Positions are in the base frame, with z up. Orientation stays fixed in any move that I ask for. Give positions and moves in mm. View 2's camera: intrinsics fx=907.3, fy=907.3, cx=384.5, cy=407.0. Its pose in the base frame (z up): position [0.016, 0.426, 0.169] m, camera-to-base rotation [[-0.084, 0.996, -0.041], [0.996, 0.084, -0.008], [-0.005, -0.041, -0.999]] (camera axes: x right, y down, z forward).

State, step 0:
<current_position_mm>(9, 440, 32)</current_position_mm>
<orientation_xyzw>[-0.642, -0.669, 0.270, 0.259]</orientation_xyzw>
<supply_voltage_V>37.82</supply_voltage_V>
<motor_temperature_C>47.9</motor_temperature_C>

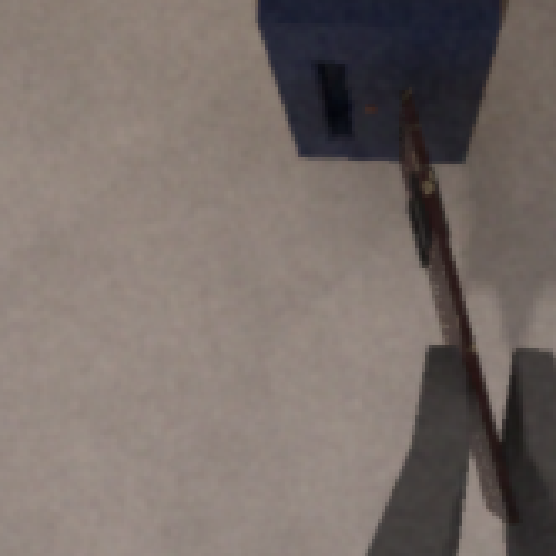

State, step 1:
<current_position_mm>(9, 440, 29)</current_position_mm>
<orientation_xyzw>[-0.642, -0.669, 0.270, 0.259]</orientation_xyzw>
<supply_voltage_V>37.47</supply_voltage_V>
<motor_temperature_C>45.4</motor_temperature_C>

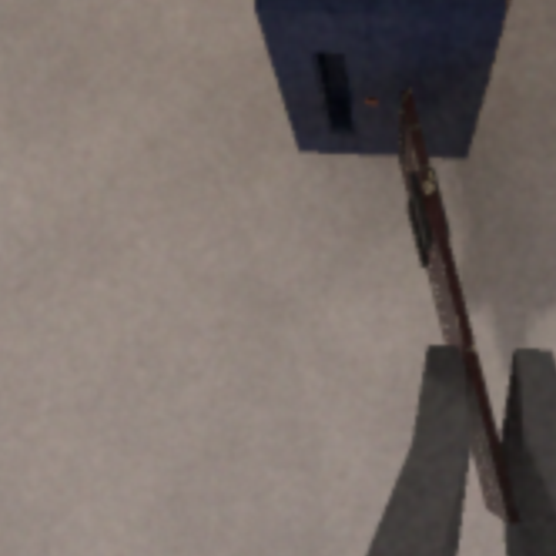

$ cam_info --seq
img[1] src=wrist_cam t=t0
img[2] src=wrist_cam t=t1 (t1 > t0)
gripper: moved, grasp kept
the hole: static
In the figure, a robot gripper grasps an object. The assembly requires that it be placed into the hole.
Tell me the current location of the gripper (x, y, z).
(9, 440, 29)
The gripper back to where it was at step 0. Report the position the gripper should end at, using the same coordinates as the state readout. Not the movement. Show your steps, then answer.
Now at (9, 440, 29)
Move by (0, 0, 3)
x: 9 + 0 = 9
y: 440 + 0 = 440
z: 29 + 3 = 32
Answer: (9, 440, 32)
